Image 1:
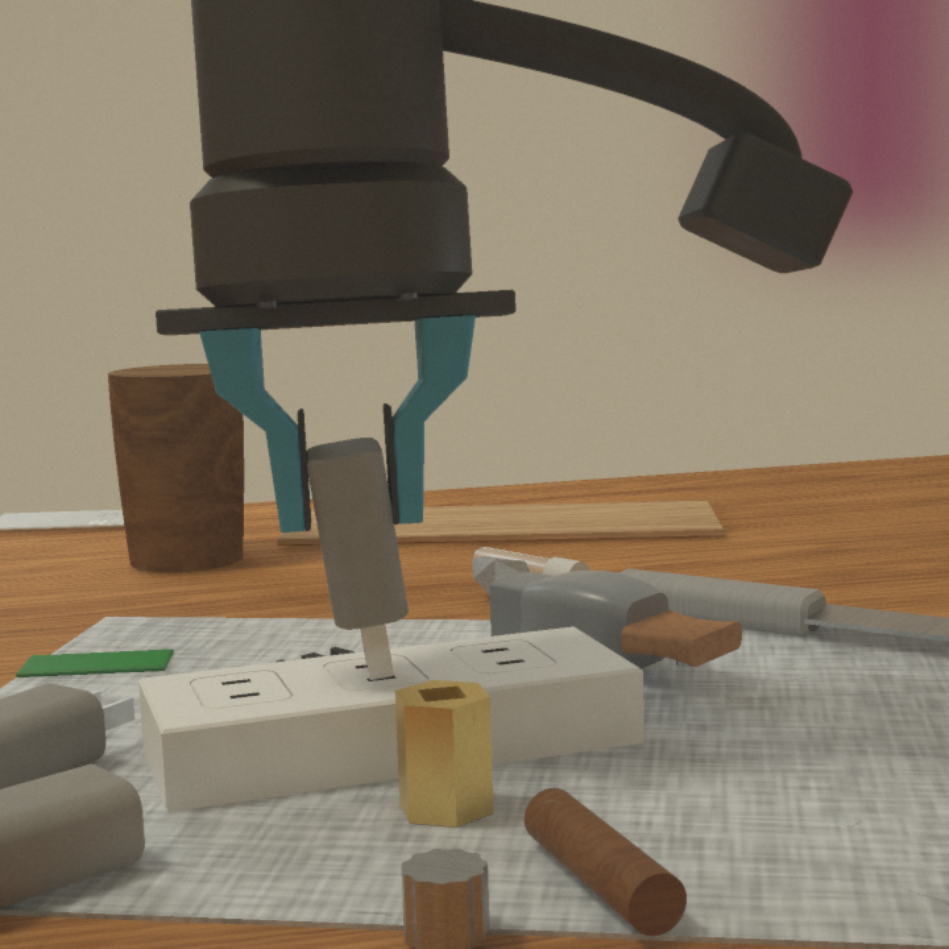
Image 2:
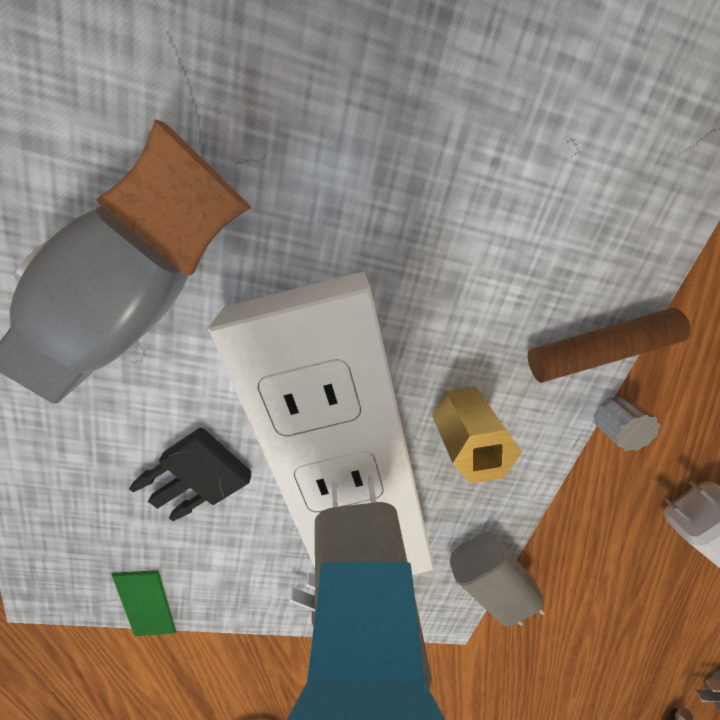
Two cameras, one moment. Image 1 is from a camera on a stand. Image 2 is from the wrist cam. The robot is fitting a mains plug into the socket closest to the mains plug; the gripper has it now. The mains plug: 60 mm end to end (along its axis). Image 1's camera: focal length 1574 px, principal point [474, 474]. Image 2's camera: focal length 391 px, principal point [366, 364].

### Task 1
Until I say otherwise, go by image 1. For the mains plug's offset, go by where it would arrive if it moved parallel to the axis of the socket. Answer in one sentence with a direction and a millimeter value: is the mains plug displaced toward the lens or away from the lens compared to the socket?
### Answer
It is displaced 4 mm toward the lens.
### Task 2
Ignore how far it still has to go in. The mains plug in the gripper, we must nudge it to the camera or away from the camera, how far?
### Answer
Away from the camera, 4 mm.
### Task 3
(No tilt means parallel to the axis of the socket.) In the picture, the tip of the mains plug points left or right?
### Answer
right
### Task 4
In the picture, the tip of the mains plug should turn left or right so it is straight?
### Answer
left
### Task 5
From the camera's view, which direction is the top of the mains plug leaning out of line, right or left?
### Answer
Left
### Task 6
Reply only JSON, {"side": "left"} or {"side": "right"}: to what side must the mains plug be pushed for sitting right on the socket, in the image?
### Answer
{"side": "left"}
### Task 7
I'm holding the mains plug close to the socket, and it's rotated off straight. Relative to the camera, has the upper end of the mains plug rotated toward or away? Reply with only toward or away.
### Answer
toward
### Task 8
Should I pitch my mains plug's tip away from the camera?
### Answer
No.
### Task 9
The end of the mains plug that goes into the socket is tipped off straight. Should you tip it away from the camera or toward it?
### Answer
toward
